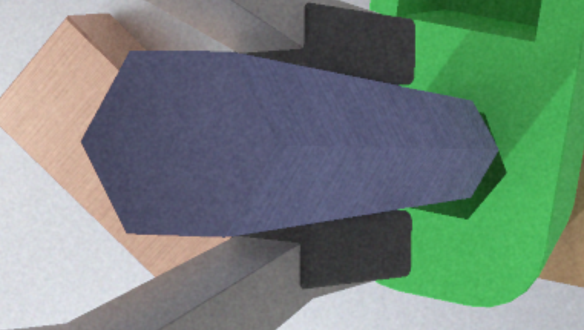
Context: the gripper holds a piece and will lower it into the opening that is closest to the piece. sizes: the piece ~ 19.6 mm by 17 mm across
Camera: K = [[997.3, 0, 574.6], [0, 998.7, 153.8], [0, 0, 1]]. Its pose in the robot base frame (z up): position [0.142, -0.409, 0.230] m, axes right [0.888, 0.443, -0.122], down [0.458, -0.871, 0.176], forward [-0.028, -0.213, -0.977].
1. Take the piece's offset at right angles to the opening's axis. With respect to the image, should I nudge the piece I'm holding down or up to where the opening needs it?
down

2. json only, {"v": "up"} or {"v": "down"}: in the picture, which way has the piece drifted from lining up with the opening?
{"v": "up"}

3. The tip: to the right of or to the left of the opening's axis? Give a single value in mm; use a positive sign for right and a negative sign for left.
0

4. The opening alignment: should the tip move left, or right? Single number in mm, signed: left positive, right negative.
0

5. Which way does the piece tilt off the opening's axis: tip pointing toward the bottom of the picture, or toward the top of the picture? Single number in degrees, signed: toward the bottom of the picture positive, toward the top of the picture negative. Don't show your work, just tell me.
10

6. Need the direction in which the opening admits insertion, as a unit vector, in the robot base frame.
[0.00, 0.00, -1.00]

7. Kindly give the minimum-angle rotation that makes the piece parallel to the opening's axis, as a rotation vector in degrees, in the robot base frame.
[8, 7, 0]

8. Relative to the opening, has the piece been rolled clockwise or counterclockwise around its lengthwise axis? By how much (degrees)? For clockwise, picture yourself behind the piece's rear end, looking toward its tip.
counterclockwise, 10°

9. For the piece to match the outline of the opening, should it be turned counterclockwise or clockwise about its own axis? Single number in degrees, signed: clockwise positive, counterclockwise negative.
10

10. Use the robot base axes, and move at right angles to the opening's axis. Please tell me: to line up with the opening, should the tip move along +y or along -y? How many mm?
-y, 2 mm

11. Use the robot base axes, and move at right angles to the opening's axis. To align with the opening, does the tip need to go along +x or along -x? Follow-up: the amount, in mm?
+x, 1 mm

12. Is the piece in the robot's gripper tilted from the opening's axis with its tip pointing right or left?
right

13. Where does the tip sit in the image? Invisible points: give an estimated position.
(444,148)

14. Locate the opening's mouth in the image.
(445,160)

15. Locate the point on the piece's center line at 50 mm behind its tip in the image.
(330,146)

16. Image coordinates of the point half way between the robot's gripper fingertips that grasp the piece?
(375,147)

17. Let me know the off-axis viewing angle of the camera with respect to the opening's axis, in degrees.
18°

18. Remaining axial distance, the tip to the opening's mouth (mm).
2 mm

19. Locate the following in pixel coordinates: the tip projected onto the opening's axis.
(442,162)

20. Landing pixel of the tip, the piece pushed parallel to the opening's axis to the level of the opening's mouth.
(447,146)

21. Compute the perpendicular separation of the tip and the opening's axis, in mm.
3 mm
